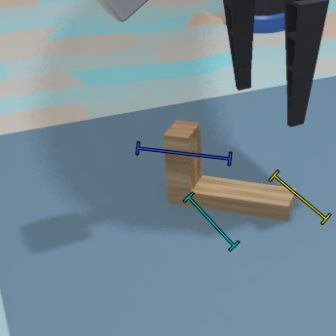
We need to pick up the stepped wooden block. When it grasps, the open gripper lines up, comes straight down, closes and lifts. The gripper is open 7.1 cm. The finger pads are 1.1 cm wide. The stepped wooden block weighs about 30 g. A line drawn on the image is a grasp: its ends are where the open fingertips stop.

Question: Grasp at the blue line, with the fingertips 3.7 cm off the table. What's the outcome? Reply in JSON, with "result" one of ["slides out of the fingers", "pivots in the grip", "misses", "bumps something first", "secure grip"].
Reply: {"result": "secure grip"}
